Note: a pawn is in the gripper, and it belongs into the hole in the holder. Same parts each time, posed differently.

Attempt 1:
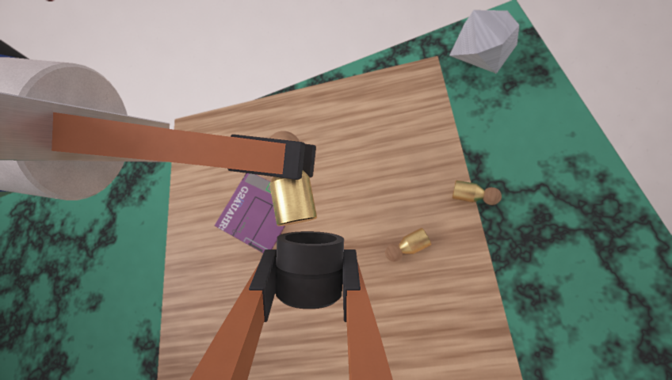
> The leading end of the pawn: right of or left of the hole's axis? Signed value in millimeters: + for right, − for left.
-5.6

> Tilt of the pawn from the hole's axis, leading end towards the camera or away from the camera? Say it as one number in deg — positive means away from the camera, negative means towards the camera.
-13

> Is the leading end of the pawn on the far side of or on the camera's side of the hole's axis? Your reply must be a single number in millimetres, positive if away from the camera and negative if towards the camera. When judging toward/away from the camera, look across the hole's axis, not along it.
1.4

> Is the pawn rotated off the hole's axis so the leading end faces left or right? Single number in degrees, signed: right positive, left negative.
12

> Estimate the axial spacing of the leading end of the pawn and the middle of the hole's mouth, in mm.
6.0

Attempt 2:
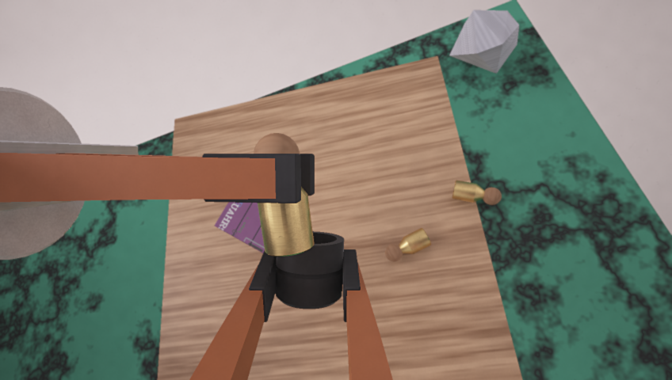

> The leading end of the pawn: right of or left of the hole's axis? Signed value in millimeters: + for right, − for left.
-7.5

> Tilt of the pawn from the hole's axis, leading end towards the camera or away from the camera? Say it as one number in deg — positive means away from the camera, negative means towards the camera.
4

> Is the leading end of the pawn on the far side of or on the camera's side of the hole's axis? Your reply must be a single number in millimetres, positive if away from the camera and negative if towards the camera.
-23.6

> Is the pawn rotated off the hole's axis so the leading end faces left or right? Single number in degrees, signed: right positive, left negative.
9

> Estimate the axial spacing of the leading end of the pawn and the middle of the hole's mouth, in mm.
1.5

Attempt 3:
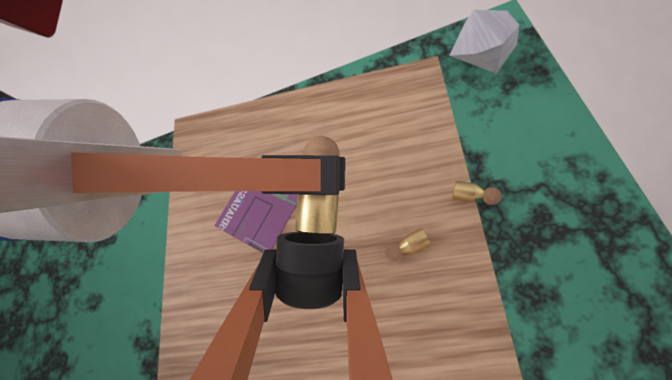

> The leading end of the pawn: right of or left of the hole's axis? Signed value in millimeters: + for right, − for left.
1.8

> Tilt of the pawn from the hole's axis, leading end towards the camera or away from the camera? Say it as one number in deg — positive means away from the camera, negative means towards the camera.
-5

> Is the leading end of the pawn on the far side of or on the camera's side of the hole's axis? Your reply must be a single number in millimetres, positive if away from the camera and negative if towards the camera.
-0.5

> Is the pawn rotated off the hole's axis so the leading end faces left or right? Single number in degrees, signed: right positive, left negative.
-2

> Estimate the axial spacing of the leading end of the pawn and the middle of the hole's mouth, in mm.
2.7

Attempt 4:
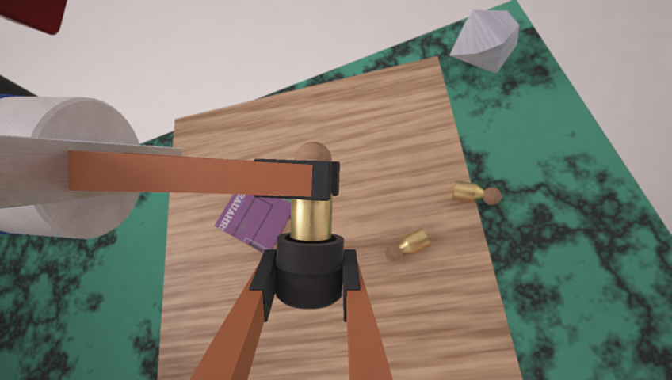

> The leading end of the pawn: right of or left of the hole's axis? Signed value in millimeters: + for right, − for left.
0.0

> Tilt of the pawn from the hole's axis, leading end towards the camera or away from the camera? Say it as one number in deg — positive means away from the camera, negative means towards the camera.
0

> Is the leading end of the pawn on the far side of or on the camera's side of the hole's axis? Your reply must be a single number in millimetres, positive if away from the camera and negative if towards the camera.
0.0

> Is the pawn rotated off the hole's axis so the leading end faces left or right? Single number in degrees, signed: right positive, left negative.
0

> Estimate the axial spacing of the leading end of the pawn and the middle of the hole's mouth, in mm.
0.2

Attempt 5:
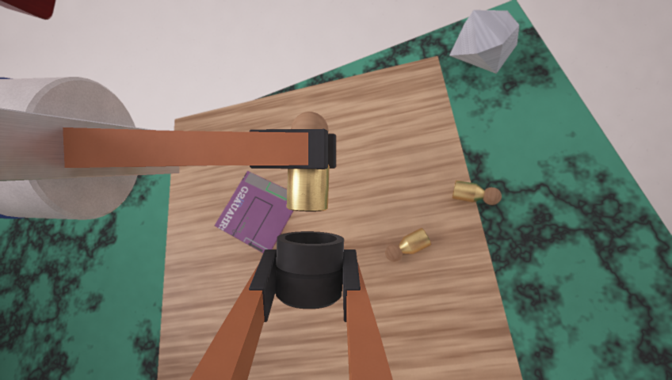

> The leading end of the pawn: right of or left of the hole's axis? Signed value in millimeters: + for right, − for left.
-1.7

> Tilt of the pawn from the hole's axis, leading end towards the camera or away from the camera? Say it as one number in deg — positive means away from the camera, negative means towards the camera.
0

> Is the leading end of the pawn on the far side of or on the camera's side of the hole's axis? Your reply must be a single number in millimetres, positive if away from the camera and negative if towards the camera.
0.2

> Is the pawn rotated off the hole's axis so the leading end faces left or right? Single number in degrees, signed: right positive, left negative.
0

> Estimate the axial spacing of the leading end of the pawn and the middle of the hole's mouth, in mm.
11.8

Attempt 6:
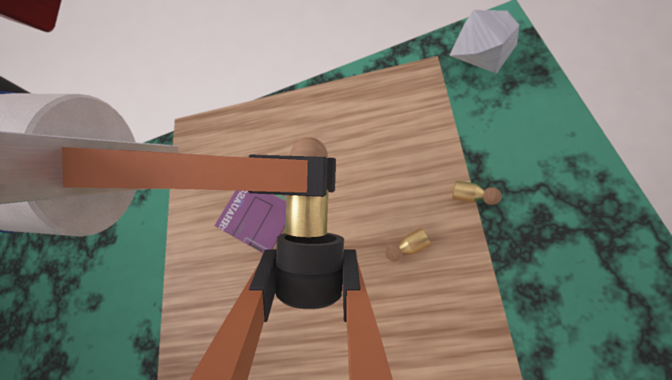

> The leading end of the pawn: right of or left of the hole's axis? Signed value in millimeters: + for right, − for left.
-1.8

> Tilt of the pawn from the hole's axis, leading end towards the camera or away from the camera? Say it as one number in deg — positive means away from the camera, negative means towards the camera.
0

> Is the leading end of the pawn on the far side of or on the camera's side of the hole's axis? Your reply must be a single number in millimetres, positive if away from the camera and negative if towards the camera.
-0.5

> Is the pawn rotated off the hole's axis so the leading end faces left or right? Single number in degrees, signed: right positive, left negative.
0

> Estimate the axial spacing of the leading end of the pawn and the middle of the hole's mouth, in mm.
1.7

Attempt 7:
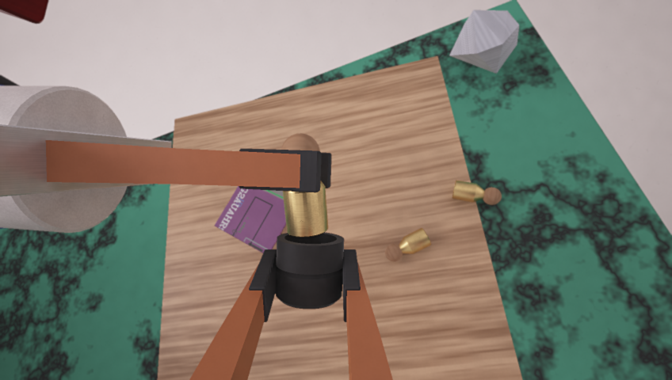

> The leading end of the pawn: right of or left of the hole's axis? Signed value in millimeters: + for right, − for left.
-1.3

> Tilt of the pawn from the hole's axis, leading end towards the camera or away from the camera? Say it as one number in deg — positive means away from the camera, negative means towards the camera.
8

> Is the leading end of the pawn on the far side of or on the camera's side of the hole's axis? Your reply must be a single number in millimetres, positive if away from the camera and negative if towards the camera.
-1.2

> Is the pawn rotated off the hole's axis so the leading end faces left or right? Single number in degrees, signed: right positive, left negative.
7

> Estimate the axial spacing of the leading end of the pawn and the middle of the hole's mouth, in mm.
3.3

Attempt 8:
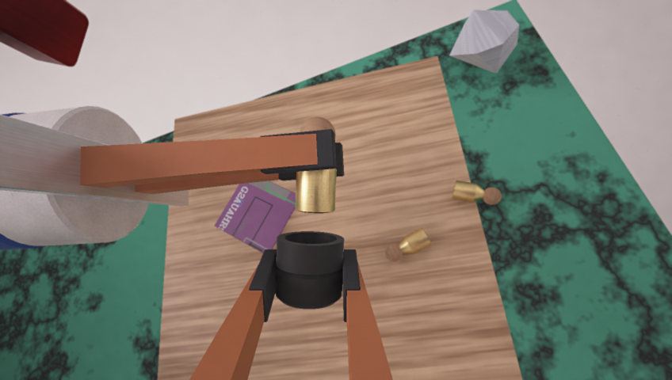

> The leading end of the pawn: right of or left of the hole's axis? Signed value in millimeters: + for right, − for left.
1.4

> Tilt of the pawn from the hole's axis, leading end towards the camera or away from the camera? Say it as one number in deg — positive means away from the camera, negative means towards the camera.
0

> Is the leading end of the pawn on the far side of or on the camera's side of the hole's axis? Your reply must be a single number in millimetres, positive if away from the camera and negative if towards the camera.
5.3

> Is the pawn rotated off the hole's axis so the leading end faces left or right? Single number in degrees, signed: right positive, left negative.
0

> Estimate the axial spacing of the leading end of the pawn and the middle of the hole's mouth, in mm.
10.5
